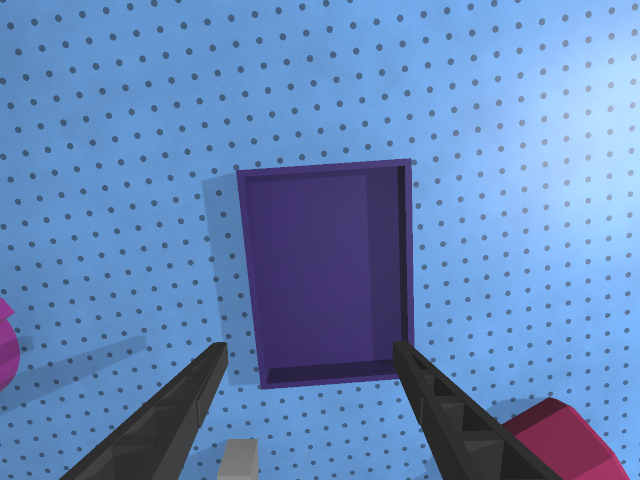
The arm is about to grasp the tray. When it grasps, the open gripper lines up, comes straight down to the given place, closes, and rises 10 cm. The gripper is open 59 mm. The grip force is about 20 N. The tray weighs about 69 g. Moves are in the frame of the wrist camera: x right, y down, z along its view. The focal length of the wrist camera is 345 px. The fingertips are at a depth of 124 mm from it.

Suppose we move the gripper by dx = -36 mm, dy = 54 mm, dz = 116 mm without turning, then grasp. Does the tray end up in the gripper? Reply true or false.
false
